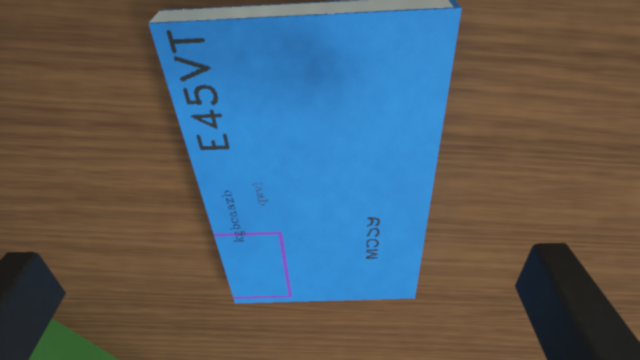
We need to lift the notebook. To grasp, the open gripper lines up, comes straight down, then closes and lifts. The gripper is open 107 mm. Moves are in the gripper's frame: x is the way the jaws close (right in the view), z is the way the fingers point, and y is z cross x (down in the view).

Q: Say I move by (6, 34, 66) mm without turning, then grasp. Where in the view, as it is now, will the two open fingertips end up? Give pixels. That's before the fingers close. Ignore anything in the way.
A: (185, 192) and (453, 187)

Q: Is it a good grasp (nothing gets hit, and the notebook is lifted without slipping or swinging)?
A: Yes.
